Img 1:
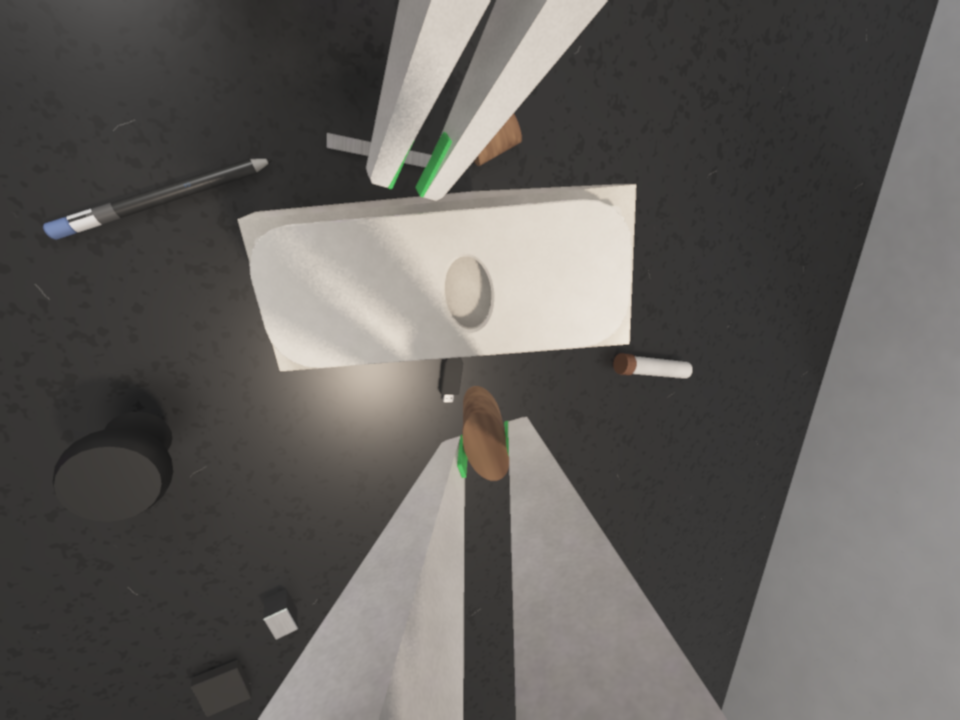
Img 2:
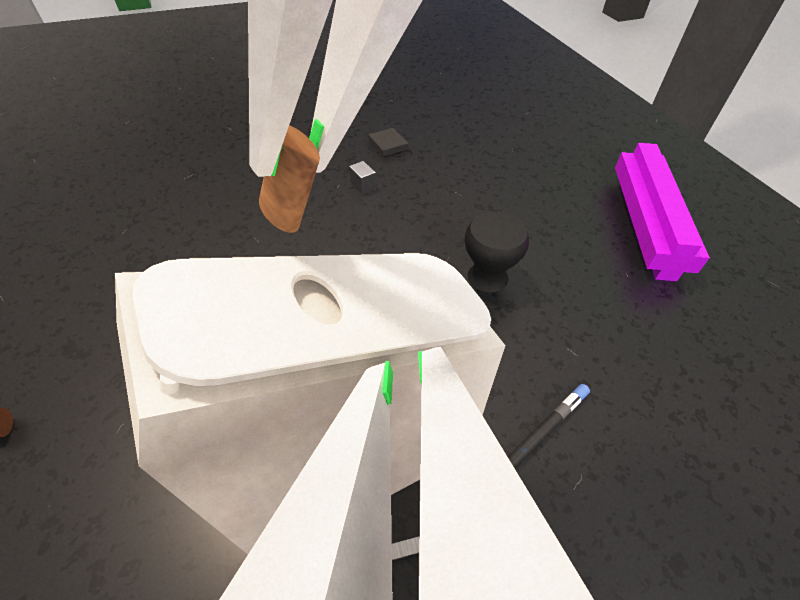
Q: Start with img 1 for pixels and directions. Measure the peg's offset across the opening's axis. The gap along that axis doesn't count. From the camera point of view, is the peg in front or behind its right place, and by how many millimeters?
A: Behind, 44.4 mm
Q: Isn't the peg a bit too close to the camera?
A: No
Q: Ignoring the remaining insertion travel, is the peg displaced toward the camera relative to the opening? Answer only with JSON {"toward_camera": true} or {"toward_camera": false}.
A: {"toward_camera": false}
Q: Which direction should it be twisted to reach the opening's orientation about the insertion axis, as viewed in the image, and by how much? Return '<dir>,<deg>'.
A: clockwise,14
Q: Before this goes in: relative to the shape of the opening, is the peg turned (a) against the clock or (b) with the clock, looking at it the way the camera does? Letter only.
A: a
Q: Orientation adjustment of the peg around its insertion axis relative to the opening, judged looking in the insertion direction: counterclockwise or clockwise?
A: clockwise
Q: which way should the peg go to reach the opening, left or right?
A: left
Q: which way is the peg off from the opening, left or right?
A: right
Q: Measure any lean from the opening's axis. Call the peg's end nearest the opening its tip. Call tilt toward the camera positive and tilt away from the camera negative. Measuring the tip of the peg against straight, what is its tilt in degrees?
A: -10°
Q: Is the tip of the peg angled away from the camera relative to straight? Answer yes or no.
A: yes
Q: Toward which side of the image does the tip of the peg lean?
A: Left
